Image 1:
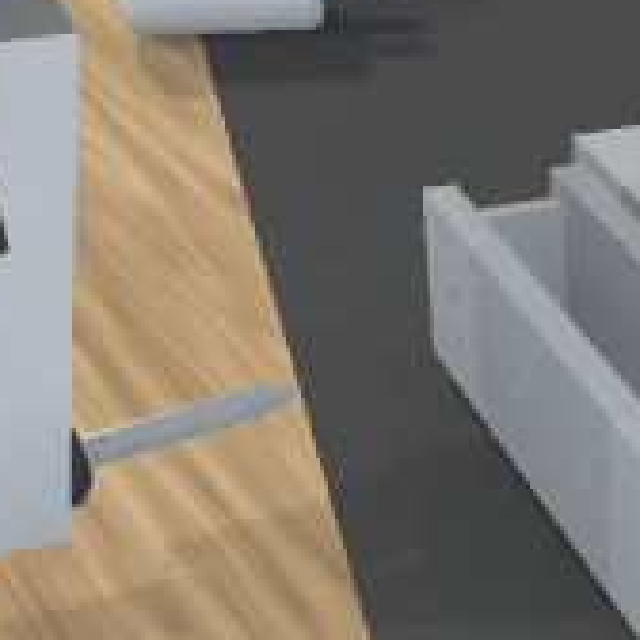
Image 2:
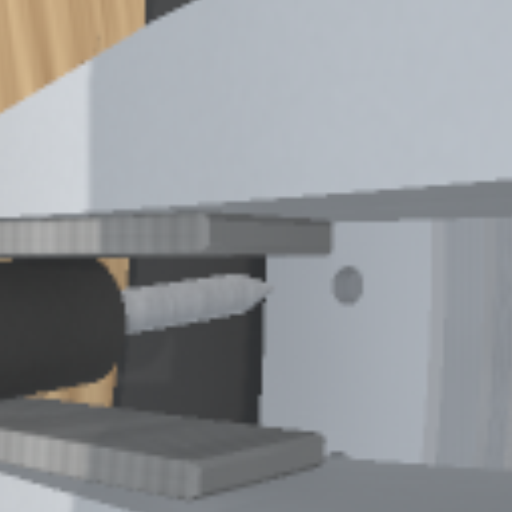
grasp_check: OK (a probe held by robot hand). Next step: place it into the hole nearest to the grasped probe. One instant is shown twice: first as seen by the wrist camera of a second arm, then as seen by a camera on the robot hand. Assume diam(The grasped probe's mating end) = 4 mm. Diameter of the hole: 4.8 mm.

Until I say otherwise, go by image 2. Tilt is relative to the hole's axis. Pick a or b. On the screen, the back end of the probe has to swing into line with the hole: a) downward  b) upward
b
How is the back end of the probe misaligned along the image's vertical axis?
Tilted down
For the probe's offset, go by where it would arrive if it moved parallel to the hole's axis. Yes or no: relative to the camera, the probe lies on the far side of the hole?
No
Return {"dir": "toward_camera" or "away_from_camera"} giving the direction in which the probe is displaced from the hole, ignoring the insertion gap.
{"dir": "toward_camera"}
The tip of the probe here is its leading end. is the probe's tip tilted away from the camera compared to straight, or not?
no
